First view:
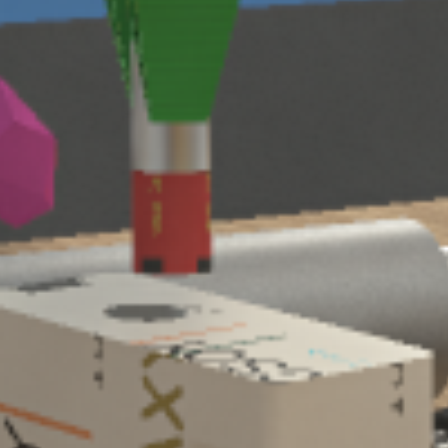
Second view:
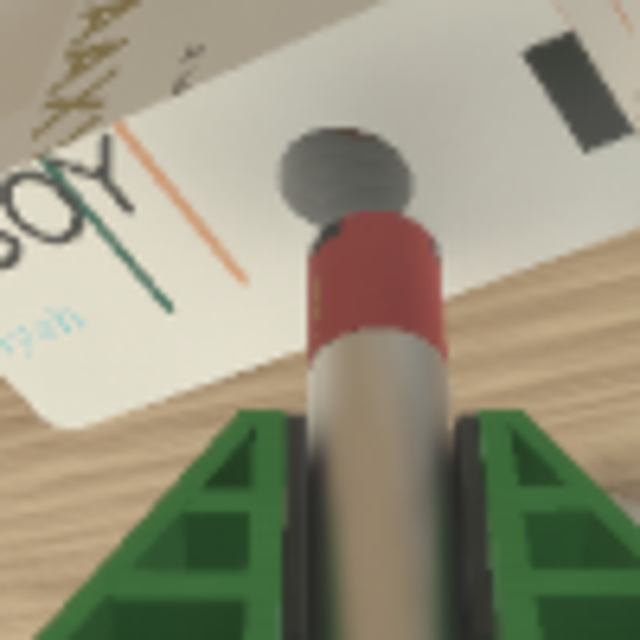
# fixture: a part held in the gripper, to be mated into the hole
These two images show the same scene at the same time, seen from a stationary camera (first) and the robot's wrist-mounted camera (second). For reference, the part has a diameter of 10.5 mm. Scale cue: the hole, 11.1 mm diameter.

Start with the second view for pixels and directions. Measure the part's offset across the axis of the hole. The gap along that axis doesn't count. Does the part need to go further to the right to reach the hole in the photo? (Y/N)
N

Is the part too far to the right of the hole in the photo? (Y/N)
Y

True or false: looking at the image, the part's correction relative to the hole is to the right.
False

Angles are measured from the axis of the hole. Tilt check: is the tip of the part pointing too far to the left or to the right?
left

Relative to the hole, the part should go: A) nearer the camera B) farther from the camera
A
